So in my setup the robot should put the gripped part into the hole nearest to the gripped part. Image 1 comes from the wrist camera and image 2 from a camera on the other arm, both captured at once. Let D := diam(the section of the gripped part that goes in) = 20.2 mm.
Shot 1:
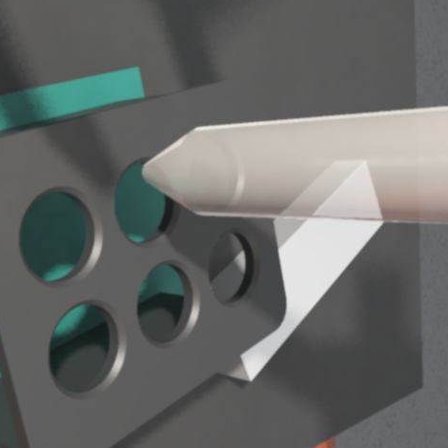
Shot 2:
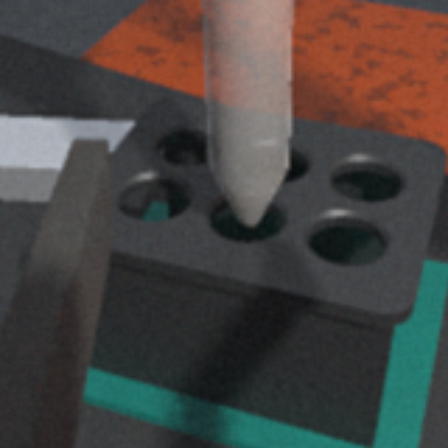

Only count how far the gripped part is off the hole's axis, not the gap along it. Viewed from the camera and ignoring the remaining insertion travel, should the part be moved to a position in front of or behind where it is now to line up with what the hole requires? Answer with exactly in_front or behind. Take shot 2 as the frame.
behind
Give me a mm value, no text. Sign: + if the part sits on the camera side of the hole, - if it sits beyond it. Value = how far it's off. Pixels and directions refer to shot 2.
9.5
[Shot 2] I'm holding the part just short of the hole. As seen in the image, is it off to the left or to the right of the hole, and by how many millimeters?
To the right, 0.7 mm
